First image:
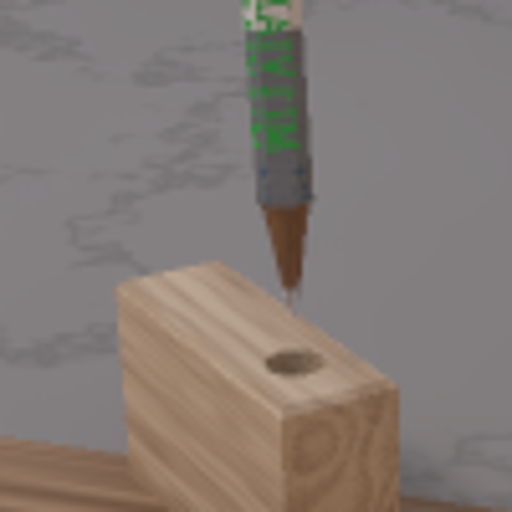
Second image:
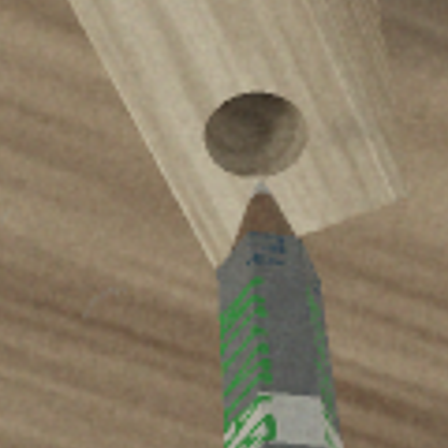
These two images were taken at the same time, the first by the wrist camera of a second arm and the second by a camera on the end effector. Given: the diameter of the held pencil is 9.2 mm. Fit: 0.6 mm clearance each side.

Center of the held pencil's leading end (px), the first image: (293, 316)
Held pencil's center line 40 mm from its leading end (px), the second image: (279, 396)
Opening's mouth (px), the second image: (256, 135)
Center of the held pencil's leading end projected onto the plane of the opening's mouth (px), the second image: (255, 133)
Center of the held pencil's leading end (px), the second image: (260, 184)
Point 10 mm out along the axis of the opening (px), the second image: (261, 196)
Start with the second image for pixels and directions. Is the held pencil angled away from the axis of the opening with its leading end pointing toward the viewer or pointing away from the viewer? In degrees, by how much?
Away, 12 degrees
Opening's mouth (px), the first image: (295, 363)
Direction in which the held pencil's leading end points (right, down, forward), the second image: [-0.02, -0.54, 0.84]
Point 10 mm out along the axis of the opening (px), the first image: (293, 308)
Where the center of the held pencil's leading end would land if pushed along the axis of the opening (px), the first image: (294, 362)
